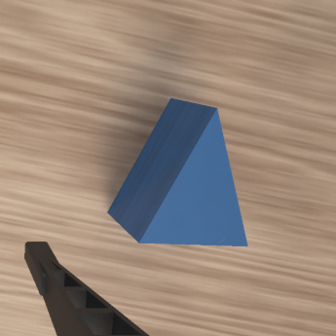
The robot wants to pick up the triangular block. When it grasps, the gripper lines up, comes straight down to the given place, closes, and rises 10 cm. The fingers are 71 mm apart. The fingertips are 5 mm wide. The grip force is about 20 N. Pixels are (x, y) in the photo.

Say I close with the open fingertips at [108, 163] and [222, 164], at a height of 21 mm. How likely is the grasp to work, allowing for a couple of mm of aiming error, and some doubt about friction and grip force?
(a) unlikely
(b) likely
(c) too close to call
b
